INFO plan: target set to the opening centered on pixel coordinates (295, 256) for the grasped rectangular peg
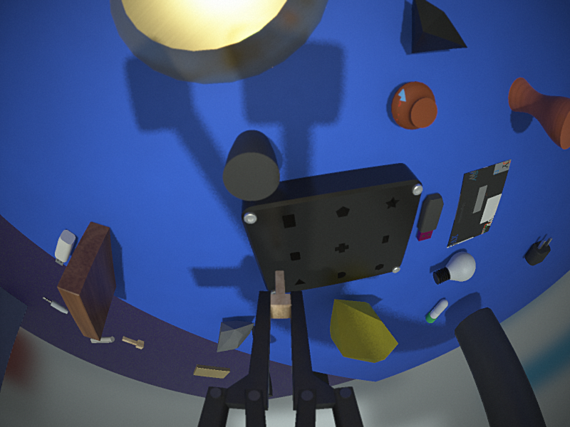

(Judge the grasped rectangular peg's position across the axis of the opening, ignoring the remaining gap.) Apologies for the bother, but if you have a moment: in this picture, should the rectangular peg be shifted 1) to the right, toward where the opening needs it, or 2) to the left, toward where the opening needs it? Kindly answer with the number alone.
1

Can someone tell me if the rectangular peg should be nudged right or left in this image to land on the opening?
It should be nudged right.

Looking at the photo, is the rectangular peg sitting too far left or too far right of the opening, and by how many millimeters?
Too far left, 11 mm

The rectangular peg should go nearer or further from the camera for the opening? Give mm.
Nearer, 2 mm.

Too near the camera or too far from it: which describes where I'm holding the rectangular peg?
Too far from it.

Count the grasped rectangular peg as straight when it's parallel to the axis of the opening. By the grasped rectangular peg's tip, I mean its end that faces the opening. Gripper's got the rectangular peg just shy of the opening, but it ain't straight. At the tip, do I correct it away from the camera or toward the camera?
Toward

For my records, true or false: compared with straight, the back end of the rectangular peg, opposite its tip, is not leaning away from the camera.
True

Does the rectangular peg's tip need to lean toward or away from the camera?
It needs to lean toward the camera.
